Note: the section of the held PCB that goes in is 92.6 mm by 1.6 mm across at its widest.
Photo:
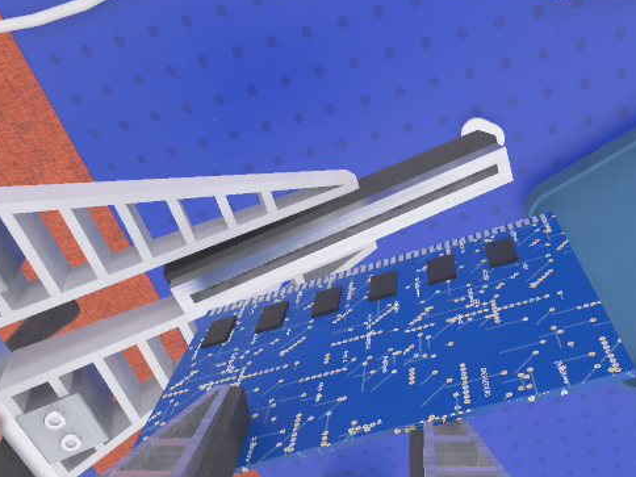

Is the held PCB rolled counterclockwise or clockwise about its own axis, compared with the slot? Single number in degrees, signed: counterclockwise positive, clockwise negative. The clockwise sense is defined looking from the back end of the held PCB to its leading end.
0
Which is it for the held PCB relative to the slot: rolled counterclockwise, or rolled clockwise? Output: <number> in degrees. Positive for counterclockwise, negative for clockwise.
0
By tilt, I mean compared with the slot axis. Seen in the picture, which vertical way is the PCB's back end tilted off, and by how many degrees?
Down, 6°
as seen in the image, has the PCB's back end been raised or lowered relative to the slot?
it's been lowered.
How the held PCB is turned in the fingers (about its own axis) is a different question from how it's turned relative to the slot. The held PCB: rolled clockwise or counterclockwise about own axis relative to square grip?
Counterclockwise
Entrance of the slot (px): (350, 231)
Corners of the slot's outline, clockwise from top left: (194, 293), (493, 165), (495, 174), (199, 302)
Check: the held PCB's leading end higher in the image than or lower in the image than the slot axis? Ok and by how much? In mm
Lower, 3.2 mm
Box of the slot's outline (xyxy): [194, 165, 495, 302]
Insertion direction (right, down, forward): [-0.32, -0.44, 0.84]
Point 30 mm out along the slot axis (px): (378, 265)
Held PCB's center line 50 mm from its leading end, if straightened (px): (441, 350)
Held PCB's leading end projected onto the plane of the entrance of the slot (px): (355, 242)
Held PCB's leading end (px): (373, 265)
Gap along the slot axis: 20.5 mm
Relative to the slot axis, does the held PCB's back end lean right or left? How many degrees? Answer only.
Left, 18 degrees
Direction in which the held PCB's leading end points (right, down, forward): [-0.02, -0.57, 0.82]
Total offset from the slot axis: 3.4 mm
